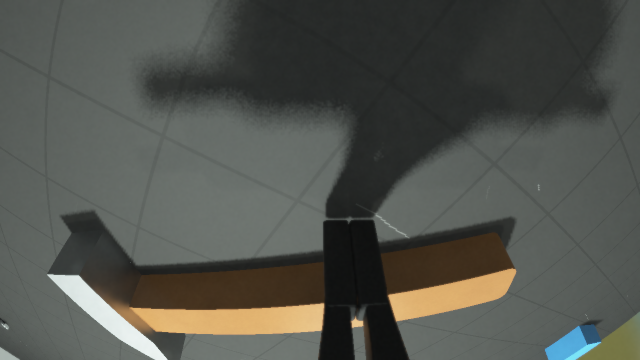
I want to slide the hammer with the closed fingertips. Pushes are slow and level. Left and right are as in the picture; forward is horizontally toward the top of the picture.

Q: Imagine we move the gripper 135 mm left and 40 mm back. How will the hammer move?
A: It slides, and turns counterclockwise by about 45° (seen from above).
